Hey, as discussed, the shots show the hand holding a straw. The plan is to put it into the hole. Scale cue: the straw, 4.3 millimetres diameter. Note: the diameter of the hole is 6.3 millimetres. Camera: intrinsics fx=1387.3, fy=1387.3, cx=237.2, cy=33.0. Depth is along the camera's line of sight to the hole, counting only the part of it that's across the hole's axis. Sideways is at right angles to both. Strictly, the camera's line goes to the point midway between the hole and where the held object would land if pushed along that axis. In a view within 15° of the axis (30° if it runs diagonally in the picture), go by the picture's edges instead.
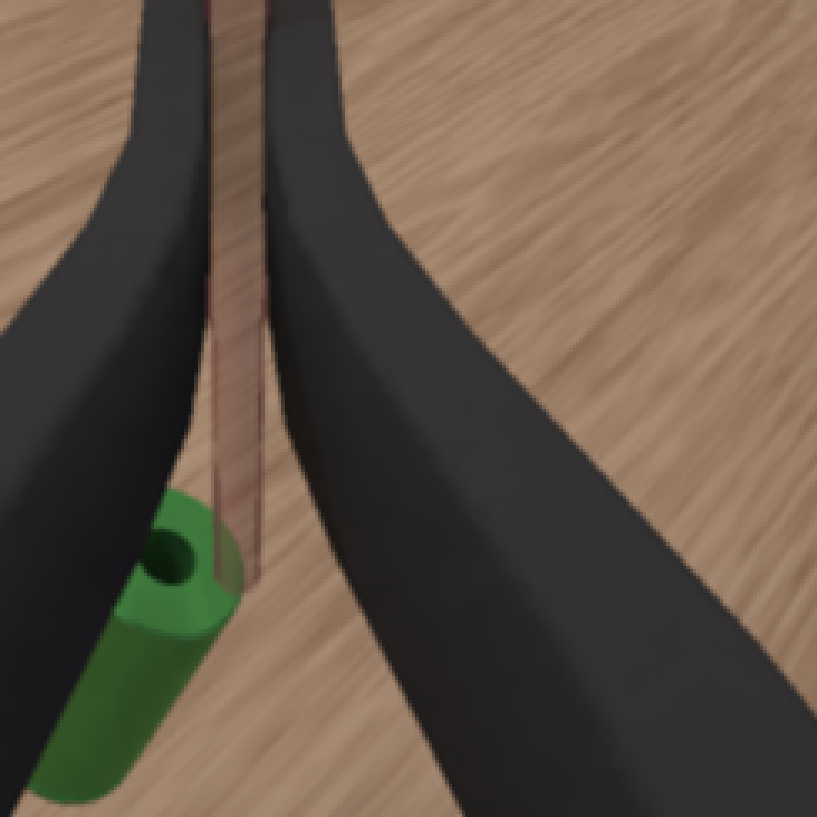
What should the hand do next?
Tilt the straw's rear end 19° to the right and 10° away from the viewer, pivoting on its tip. Shift the straw 7 mm to the left and 4 mm away from the viewer. Then push it straight in.
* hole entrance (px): (166,556)
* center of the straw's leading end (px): (237,574)
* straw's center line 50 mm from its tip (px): (237,159)
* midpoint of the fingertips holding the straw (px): (237,59)
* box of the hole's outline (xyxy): [136, 528, 196, 585]
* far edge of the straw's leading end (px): (247,555)
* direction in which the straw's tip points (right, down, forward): [0.00, 0.82, 0.58]
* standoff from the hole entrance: 9 mm
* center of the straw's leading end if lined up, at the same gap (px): (197,504)
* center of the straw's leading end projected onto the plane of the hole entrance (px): (204,625)
